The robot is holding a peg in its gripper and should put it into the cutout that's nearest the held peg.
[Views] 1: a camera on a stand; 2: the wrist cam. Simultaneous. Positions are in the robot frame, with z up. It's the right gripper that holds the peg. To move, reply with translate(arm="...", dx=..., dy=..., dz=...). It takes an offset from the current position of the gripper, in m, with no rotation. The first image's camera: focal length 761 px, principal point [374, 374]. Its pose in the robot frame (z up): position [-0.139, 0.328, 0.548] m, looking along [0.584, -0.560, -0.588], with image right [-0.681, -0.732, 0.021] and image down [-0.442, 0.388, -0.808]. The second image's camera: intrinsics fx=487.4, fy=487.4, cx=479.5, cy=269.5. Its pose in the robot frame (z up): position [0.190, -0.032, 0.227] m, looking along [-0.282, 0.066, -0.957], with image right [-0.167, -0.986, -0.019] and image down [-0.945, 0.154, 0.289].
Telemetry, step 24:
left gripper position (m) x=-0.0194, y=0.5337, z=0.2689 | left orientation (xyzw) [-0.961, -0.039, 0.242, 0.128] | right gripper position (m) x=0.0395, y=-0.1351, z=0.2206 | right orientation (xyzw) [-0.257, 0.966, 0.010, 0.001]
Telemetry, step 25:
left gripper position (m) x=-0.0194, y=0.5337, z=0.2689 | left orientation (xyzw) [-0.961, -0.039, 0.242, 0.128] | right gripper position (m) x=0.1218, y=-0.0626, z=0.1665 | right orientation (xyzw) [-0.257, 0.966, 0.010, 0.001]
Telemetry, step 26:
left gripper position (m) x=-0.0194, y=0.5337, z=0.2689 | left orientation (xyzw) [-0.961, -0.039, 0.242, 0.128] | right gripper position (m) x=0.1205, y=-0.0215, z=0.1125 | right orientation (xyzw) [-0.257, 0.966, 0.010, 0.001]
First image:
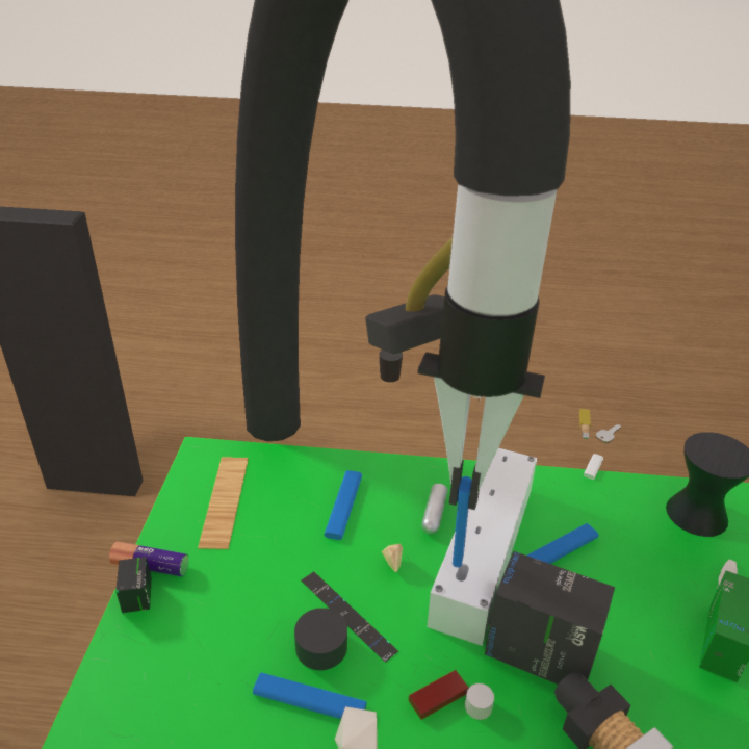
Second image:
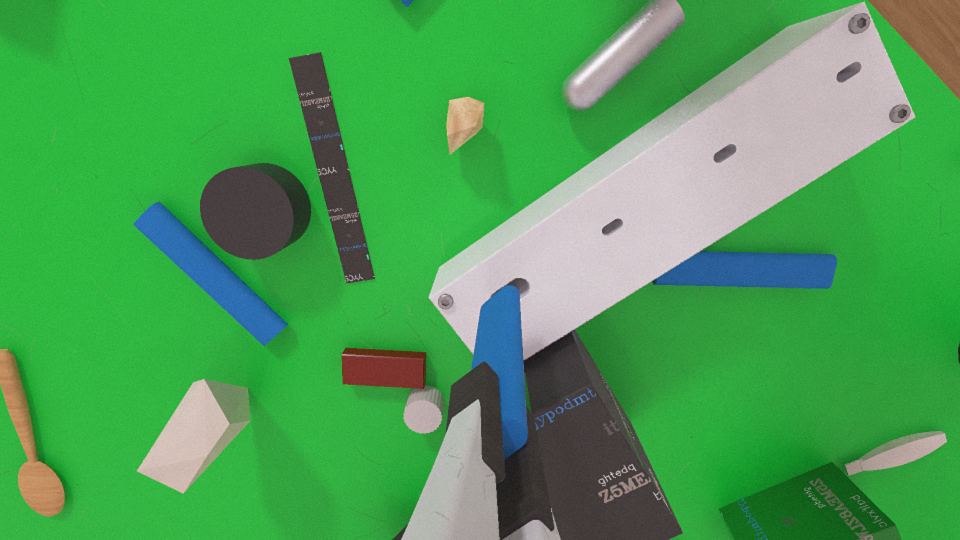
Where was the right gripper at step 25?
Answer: x=0.1218, y=-0.0626, z=0.1665

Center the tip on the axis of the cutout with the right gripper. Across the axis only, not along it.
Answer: translate(arm="right", dx=-0.0034, dy=-0.0043, dz=0.0000)

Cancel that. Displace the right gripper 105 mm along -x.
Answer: translate(arm="right", dx=-0.1050, dy=0.0000, dz=0.0000)
